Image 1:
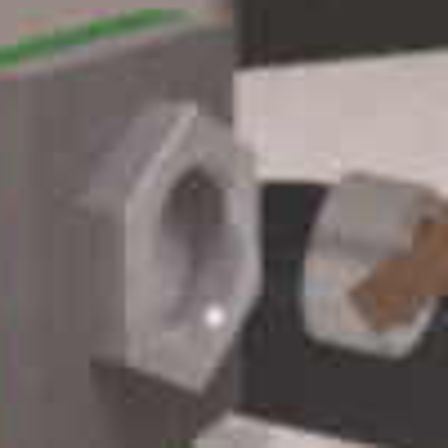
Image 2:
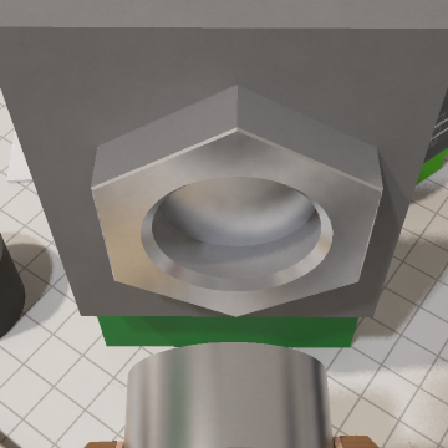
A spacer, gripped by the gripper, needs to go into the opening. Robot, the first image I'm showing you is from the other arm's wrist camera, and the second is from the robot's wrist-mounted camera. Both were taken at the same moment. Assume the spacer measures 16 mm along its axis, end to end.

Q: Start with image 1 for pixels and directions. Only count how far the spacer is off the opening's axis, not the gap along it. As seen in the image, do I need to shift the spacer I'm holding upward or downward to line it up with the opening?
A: downward
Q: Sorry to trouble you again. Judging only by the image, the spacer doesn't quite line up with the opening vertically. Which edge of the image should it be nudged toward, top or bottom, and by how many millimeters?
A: Bottom, 3.5 mm
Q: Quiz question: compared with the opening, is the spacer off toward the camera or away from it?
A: Toward it
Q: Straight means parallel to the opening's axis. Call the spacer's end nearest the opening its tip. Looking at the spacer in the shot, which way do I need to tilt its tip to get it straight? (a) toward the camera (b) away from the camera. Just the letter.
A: b
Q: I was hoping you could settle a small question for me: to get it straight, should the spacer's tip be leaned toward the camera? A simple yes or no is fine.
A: No
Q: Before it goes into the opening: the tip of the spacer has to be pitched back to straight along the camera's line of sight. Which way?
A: Away from the lens
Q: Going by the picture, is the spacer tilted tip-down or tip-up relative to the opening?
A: tip-up
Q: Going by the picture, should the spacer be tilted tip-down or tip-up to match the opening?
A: tip-down
